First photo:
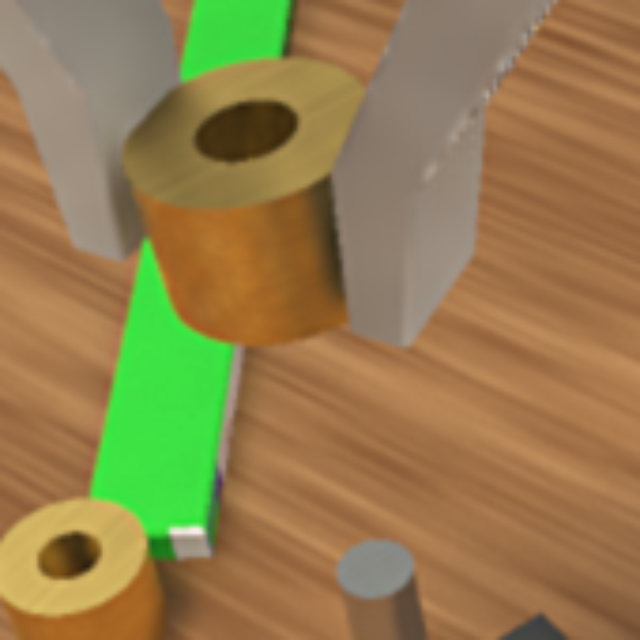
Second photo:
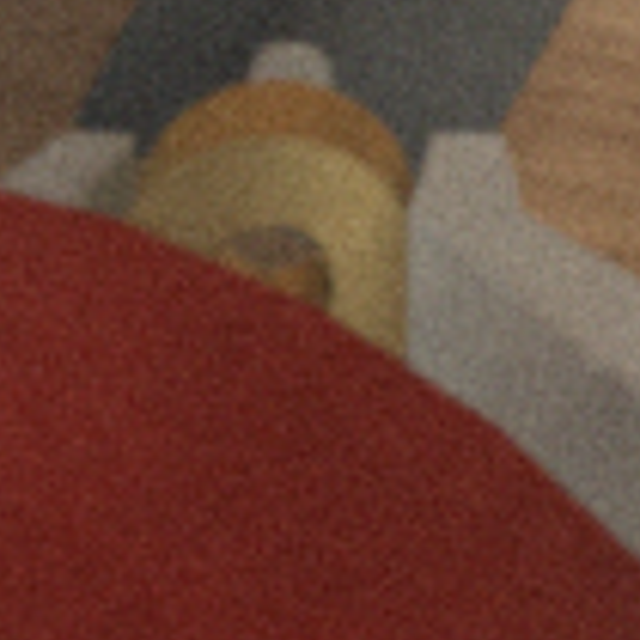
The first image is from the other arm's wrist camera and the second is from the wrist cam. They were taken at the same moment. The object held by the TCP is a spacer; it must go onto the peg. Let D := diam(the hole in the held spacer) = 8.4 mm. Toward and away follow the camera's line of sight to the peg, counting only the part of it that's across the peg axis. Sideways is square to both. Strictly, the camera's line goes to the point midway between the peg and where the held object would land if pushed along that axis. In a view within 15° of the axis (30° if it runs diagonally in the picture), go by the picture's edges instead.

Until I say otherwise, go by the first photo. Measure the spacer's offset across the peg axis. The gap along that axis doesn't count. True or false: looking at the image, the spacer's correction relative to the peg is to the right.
True

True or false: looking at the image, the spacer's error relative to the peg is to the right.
False

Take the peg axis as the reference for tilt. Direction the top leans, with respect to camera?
Away from the camera.

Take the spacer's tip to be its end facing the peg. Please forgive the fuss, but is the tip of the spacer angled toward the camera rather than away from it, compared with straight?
Yes

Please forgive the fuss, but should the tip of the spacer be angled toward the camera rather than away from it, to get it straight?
No

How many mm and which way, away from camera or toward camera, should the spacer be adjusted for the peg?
1.7 mm toward the camera.

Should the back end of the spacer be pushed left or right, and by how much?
Right, 3°

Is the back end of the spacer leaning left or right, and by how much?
Left, 3°

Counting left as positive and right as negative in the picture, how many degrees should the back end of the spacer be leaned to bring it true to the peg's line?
-3°
